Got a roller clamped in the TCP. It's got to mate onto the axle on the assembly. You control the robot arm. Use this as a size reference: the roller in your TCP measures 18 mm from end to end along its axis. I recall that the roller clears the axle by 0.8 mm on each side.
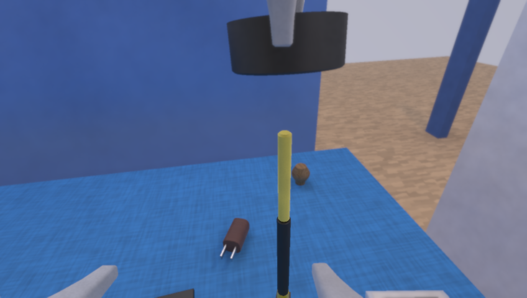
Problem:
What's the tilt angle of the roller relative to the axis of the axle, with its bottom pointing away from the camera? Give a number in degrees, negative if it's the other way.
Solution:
-7

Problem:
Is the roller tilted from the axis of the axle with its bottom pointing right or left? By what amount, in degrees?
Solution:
Right, 2°
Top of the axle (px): [284, 132]
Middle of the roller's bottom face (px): [287, 68]
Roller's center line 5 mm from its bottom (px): [286, 55]
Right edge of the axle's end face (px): [289, 132]
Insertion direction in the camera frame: [0.03, 0.86, 0.50]
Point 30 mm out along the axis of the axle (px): [285, 69]
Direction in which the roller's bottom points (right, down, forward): [0.07, 0.92, 0.39]
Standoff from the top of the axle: 31.1 mm
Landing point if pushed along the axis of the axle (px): [286, 135]
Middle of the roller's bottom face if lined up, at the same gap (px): [285, 66]
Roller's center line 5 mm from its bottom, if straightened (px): [287, 55]
